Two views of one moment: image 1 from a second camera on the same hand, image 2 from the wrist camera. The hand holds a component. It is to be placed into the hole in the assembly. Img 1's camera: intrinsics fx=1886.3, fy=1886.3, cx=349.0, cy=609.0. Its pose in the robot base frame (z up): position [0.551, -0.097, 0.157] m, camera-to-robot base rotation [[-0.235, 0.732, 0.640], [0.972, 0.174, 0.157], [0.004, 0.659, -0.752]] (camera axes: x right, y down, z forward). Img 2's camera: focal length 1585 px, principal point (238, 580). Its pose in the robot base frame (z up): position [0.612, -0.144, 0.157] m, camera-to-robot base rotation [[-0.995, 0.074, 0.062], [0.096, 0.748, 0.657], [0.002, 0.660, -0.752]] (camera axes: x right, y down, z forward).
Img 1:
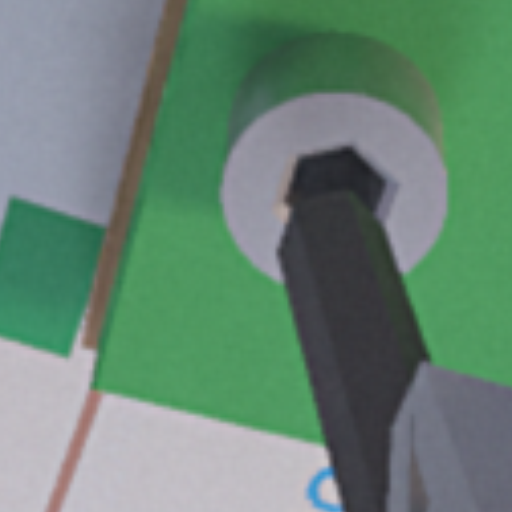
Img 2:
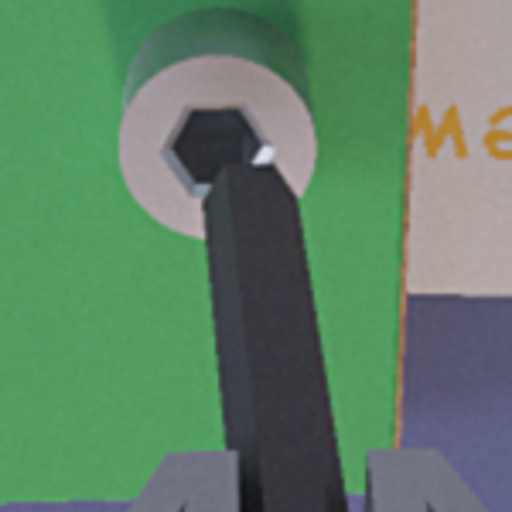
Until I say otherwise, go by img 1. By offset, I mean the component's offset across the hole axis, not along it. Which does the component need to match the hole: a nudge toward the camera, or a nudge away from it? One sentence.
It needs a nudge away from the camera.
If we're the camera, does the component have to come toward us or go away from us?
away from us
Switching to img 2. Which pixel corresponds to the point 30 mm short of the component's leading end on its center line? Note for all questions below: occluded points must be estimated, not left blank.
(282, 451)
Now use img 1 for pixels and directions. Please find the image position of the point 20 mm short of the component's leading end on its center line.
(374, 387)
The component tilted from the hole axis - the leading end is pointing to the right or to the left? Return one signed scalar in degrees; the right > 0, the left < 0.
-9
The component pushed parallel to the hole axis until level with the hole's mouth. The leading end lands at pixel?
(329, 161)
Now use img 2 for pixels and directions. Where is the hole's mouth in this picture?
(217, 151)
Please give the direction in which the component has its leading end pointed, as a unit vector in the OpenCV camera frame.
[-0.07, -0.75, 0.65]
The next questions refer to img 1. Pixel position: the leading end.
(328, 234)
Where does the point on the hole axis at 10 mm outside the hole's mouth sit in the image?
(334, 265)
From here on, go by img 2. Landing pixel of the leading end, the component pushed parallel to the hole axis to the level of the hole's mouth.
(248, 136)
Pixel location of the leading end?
(249, 195)
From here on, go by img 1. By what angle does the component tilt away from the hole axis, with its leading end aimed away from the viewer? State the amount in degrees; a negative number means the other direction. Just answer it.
1
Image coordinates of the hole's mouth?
(335, 197)
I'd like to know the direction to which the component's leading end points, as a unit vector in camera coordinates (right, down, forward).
[-0.15, -0.63, 0.76]
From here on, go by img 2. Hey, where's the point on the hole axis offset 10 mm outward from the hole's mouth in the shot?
(216, 206)
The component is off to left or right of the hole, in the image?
Right
